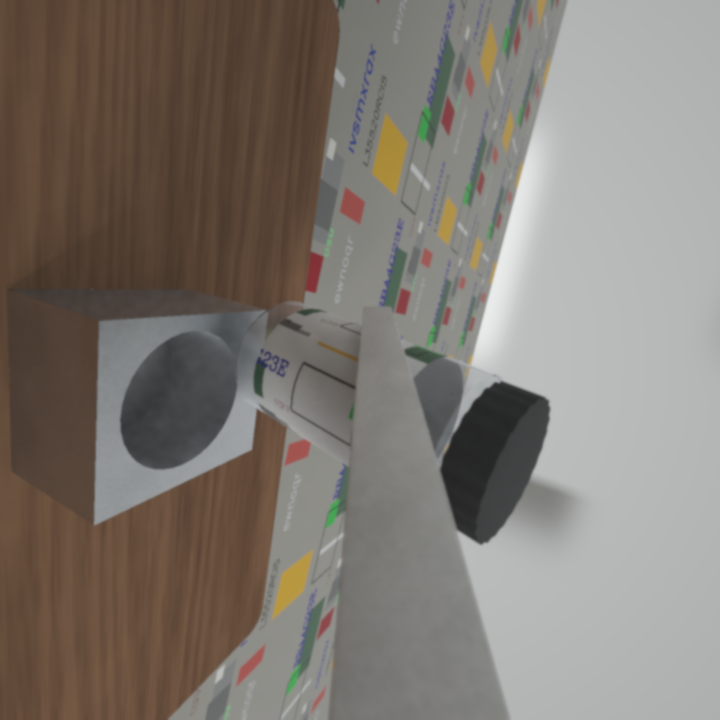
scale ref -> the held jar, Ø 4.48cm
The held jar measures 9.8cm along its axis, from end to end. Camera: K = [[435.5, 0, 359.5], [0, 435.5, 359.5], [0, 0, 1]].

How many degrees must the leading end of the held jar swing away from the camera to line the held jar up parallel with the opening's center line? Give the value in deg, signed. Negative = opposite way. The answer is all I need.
-10.9
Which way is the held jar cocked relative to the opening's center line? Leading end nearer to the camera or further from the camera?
further
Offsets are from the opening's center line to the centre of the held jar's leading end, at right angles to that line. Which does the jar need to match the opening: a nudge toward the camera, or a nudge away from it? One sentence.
It needs a nudge toward the camera.
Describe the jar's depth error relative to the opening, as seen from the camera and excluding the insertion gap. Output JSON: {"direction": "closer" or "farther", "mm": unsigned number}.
{"direction": "farther", "mm": 27.3}
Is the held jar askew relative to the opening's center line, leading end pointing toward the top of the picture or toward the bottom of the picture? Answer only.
up
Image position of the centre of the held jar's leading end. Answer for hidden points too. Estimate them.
(280, 355)
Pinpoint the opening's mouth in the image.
(187, 400)
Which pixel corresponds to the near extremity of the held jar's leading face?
(244, 337)
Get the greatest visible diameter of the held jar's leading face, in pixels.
103
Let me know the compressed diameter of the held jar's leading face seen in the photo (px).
74
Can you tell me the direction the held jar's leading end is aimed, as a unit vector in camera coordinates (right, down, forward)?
[-0.75, -0.32, 0.58]
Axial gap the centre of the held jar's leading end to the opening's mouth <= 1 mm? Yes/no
no
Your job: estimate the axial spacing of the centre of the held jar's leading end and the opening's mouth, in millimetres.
10.7
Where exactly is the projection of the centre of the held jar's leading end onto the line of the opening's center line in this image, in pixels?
(210, 409)
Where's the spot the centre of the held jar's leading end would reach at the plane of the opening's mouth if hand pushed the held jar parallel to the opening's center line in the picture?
(259, 348)
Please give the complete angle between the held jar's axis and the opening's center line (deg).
13.2
